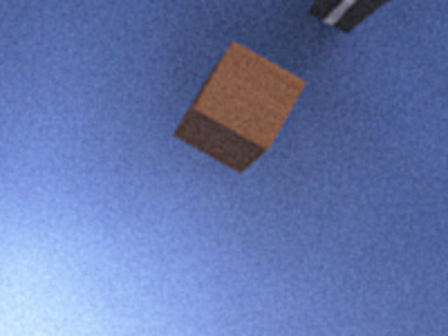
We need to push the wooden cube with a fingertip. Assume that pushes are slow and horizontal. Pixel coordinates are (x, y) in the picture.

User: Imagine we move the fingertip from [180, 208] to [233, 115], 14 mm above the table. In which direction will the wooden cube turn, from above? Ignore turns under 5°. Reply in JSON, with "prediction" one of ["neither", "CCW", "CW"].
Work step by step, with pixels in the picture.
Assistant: In the picture, it goes mostly up.
The center of mass is at [237, 109].
The push's line passes through the center of mass.
Pushing up, through the center of mass, slides it with almost no turn.
Answer: {"prediction": "neither"}
